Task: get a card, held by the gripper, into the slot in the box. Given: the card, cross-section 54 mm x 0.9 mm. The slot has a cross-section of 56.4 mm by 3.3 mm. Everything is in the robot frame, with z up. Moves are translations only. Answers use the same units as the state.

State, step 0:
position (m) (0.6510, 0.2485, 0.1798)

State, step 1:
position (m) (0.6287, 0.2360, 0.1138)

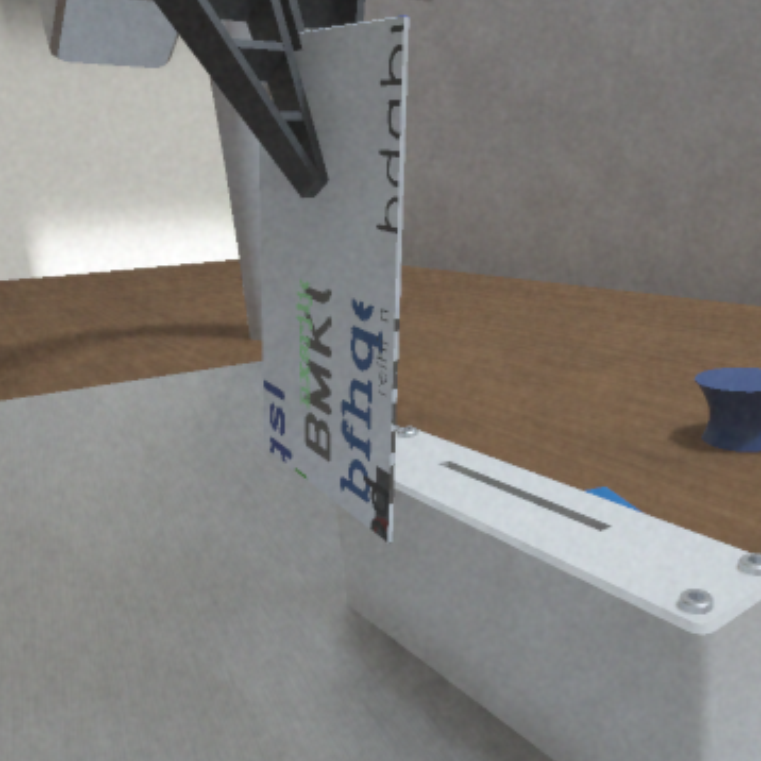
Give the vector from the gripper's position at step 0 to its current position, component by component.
(-0.0223, -0.0125, -0.0660)
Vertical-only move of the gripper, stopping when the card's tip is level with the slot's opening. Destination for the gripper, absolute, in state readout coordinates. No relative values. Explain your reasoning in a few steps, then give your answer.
Now at (0.6287, 0.2360, 0.1138)
Move by (0.0000, 0.0000, -0.0098)
x: 0.6287 + 0.0000 = 0.6287
y: 0.2360 + 0.0000 = 0.2360
z: 0.1138 - 0.0098 = 0.1040
Final answer: (0.6287, 0.2360, 0.1040)
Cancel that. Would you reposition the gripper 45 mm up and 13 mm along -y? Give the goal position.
(0.6287, 0.2230, 0.1588)
